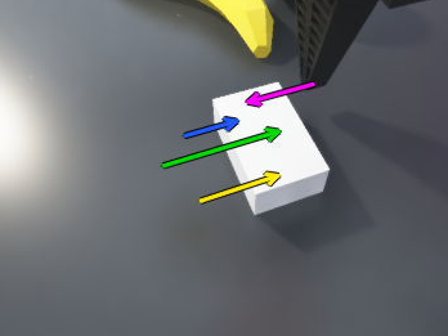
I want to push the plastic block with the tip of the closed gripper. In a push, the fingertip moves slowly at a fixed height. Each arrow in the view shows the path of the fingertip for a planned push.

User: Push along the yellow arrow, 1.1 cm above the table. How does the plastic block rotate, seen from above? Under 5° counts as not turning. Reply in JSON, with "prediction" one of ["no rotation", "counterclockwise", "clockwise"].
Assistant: {"prediction": "counterclockwise"}
